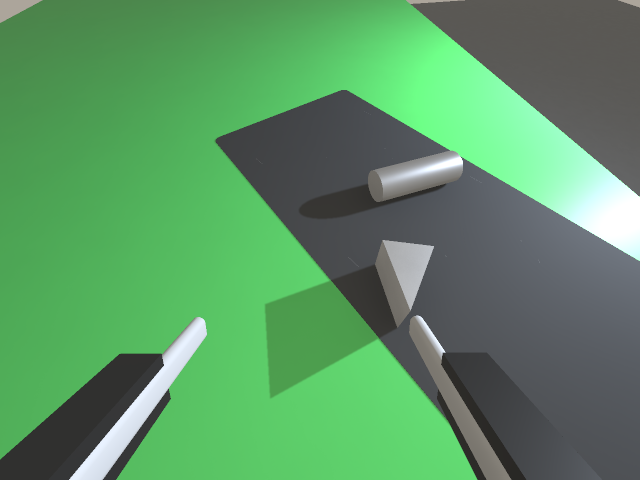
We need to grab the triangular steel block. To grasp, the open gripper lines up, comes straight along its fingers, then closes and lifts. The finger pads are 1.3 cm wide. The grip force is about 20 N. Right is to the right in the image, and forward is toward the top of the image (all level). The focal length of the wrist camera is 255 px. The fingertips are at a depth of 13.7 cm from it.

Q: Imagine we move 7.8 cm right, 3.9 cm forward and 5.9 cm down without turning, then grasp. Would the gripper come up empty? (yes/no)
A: no

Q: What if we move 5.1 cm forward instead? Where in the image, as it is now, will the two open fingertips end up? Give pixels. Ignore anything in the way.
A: (227, 247) and (392, 245)

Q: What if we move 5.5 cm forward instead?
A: (228, 242) and (391, 240)
